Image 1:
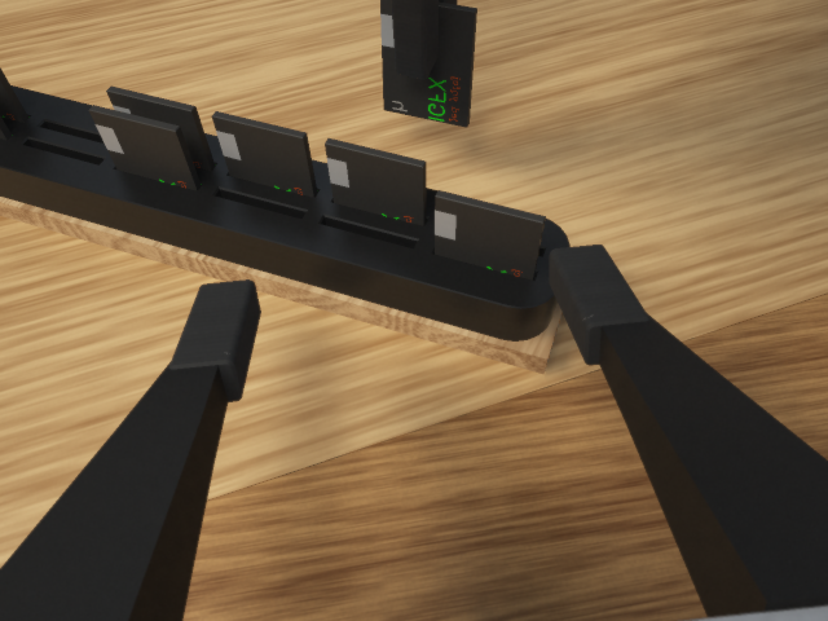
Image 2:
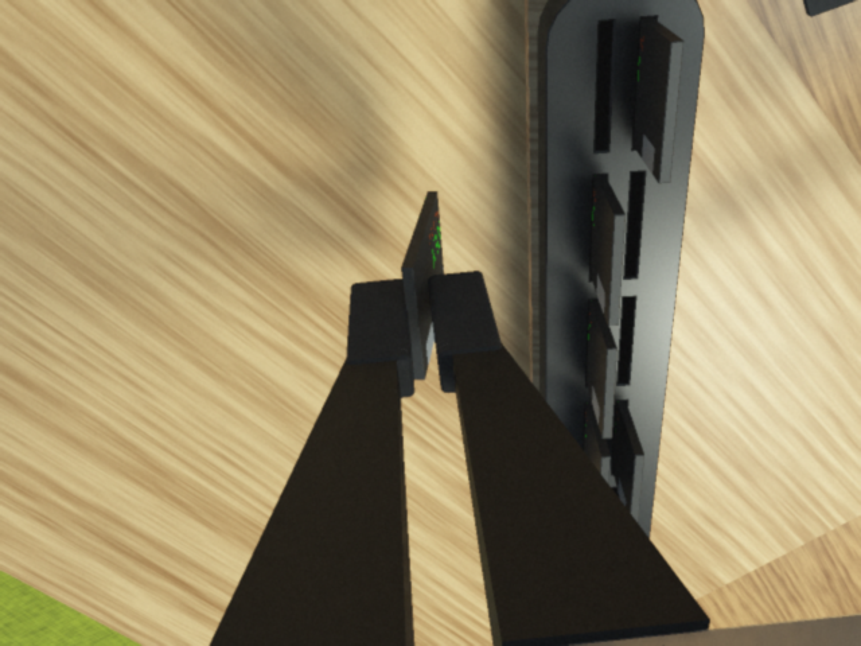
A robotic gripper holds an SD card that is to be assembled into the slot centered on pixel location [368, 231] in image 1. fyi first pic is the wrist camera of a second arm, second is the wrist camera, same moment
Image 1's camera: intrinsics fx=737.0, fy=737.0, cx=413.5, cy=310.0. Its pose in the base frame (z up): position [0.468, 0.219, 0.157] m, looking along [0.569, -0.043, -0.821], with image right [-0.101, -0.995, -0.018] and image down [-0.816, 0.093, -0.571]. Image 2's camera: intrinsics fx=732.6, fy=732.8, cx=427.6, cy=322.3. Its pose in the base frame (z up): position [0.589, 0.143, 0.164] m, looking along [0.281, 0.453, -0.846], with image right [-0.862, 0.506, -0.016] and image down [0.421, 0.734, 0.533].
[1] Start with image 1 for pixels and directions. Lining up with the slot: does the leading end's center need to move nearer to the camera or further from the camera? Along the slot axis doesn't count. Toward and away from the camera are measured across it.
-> Nearer

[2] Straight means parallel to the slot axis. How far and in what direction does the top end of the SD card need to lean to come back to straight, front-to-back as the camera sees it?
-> 7° toward the camera

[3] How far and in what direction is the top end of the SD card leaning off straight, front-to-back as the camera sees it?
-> 7° away from the camera
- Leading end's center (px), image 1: (426, 117)
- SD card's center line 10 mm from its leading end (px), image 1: (426, 84)
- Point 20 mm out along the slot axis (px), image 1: (362, 171)
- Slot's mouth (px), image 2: (634, 227)
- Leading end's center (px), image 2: (437, 242)
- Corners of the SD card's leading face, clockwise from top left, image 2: (427, 190), (437, 190), (445, 291), (436, 291)
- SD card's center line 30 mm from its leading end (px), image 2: (415, 321)
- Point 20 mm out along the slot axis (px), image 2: (657, 272)
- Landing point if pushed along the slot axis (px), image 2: (437, 239)
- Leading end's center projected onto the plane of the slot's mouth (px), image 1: (426, 121)
